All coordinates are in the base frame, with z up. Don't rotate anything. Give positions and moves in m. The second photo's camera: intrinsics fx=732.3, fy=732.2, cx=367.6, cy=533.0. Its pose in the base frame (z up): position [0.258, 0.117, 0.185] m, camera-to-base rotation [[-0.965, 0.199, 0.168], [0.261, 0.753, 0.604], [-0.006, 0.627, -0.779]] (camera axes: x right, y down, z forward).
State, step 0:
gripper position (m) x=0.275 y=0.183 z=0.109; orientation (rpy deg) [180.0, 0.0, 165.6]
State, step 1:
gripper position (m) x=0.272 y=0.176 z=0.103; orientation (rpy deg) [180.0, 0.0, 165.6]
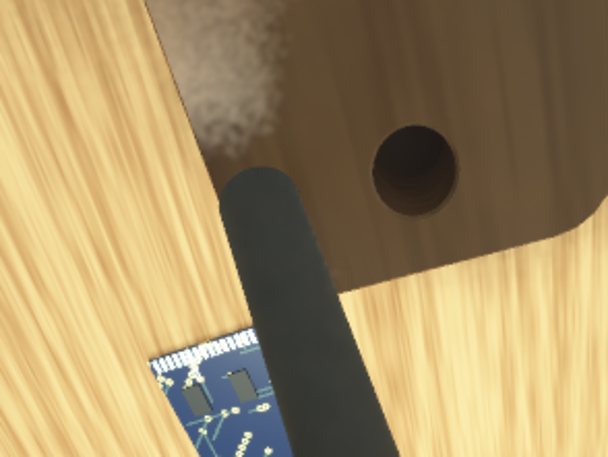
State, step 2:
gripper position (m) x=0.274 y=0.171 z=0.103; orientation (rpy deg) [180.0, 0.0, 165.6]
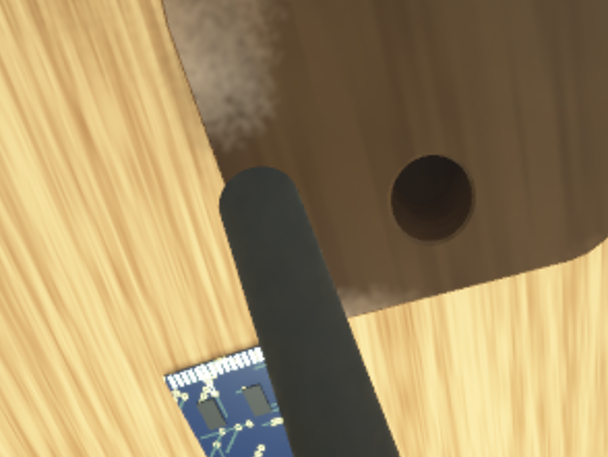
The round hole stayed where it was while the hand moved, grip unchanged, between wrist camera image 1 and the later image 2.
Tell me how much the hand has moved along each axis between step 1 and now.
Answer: x=0.002 y=-0.005 z=0.000
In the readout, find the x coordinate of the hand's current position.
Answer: 0.274 m
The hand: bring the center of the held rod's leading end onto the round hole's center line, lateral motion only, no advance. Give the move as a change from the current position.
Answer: x=-0.028 y=0.010 z=0.000
